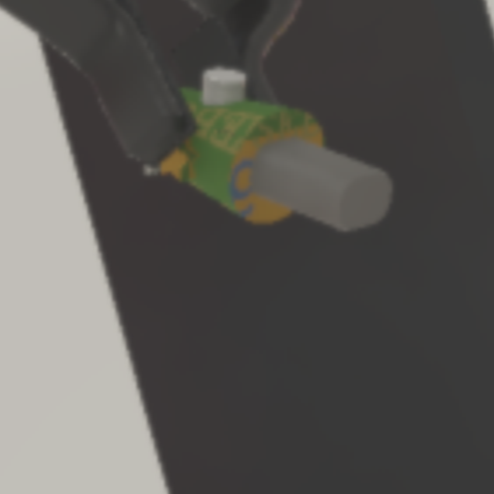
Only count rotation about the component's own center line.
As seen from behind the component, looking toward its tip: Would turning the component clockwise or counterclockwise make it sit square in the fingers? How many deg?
counterclockwise, 19°

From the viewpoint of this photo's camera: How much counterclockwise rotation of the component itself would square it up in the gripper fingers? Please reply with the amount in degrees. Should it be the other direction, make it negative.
-19

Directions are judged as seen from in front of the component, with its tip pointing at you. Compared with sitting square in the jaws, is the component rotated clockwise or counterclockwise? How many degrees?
counterclockwise, 19°

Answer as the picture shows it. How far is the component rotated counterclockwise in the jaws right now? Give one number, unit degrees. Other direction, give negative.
19
